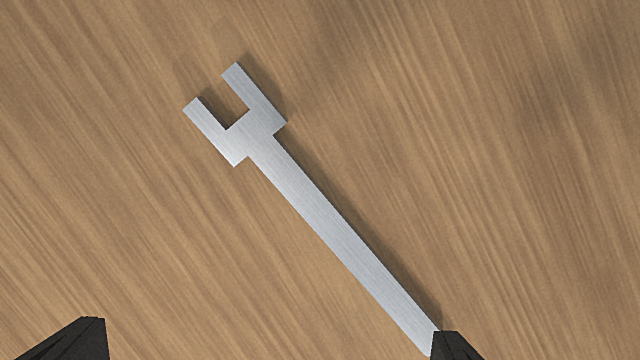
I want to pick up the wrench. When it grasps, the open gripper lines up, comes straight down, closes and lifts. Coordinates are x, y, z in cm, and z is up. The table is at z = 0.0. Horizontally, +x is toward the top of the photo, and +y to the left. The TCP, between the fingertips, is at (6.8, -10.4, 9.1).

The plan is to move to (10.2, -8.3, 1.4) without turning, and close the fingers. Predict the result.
The fingers miss it, and close on air.
